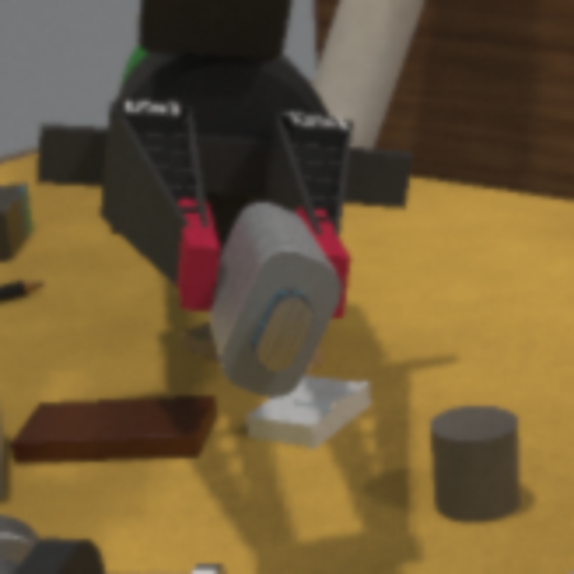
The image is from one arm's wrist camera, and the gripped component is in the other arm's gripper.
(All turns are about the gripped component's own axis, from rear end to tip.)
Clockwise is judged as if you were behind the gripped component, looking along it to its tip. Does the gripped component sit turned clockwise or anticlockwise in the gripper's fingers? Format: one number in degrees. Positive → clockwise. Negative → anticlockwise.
-19
